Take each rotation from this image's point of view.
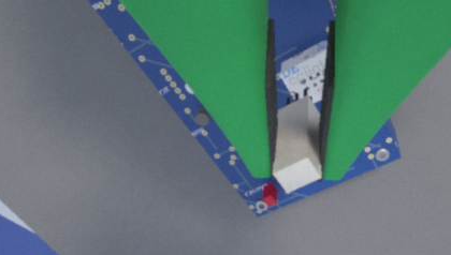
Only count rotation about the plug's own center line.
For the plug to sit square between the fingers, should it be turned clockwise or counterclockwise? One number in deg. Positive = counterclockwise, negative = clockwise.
-32
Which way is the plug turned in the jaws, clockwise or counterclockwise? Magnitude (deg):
counterclockwise, 32°
